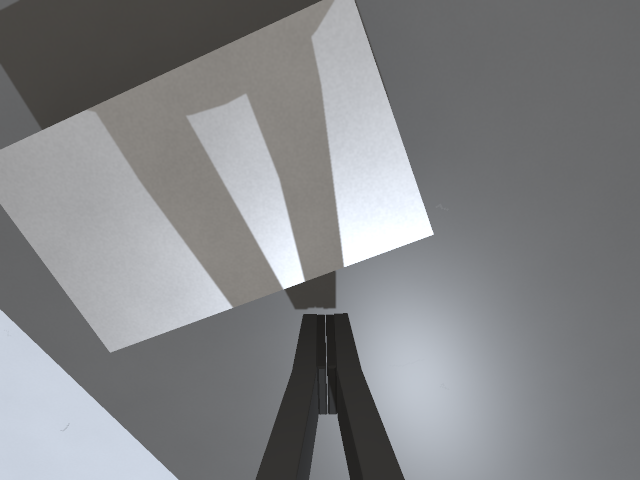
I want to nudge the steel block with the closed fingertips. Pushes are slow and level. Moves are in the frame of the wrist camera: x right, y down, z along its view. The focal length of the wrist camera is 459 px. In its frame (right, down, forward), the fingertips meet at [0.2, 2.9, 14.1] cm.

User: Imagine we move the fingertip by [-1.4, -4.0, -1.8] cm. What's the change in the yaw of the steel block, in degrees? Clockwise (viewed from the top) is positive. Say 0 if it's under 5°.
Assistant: -9
